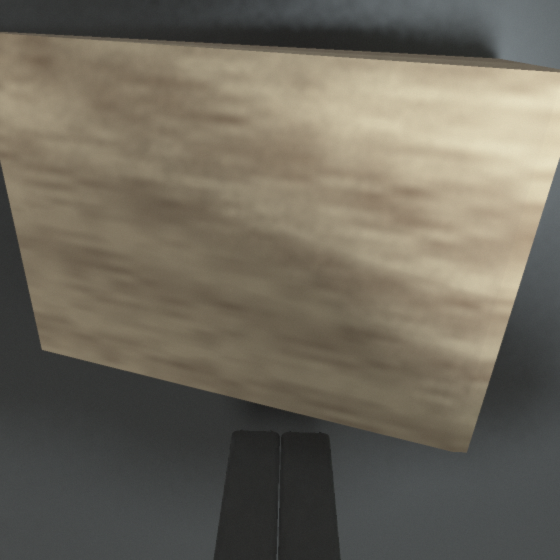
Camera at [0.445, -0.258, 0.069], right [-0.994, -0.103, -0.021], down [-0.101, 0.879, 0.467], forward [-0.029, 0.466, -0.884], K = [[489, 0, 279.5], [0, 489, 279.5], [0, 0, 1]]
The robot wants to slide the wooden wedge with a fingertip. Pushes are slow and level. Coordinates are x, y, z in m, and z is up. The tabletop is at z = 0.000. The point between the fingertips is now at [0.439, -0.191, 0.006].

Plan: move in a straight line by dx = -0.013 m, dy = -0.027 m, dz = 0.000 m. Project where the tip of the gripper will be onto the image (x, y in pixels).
[385, 333]

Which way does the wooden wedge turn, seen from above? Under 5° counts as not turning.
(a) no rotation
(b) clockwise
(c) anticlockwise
c

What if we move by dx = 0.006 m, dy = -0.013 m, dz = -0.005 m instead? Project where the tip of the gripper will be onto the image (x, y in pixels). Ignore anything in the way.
[254, 374]

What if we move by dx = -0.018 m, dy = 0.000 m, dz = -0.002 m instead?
[378, 449]

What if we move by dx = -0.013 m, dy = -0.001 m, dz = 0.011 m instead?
[361, 505]
